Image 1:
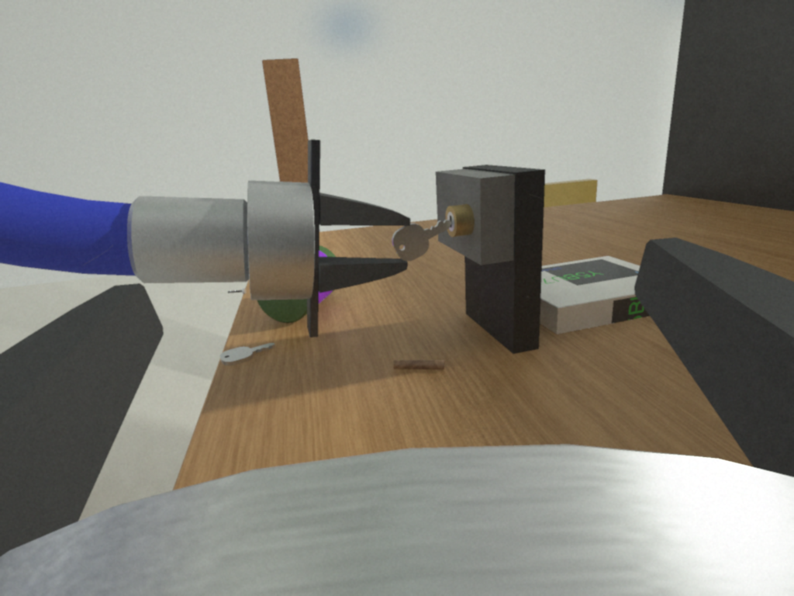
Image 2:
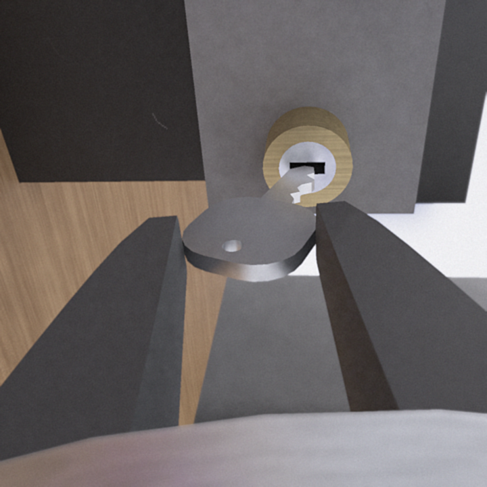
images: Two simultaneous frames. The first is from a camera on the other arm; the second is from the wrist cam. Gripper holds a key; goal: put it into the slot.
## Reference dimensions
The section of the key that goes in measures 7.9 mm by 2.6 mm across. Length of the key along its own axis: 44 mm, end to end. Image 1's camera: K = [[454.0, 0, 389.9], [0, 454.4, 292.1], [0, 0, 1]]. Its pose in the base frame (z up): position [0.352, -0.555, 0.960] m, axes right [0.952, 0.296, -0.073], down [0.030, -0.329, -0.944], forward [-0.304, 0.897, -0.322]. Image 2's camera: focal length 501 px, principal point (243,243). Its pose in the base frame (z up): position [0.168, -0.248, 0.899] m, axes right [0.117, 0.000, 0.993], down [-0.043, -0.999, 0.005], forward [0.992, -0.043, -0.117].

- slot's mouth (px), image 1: (450,221)
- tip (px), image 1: (450,221)
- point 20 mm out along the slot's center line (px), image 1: (424,224)
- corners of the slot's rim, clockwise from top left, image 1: (449,215), (451,215), (451,228), (450,227)
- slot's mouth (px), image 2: (307,168)
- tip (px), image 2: (308,171)
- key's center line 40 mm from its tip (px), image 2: (232,255)
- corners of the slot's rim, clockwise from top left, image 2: (289,162), (325,161), (324,174), (289,174)
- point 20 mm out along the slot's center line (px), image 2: (307,209)
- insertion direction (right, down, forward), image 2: [0.10, -0.56, 0.82]
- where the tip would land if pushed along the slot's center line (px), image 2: (308,170)
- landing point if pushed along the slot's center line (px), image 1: (451,221)
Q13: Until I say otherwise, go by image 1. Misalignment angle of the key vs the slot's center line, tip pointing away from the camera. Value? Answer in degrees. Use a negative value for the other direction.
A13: -6
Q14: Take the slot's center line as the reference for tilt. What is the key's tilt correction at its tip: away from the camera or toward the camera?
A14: The tip needs 6° away from the camera.
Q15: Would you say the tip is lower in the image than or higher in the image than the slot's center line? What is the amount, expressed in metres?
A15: higher, 0.0003 m
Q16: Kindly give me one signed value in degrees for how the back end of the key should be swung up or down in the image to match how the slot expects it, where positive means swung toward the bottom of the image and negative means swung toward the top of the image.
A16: -21°
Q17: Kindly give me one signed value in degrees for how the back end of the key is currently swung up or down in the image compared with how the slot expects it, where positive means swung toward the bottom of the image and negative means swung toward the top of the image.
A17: +21°
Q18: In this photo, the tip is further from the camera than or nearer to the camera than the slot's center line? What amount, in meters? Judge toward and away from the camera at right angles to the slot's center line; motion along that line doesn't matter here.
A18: nearer, 0.0007 m
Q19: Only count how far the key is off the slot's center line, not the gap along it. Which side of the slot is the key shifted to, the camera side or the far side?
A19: The camera side, 0.7 mm.
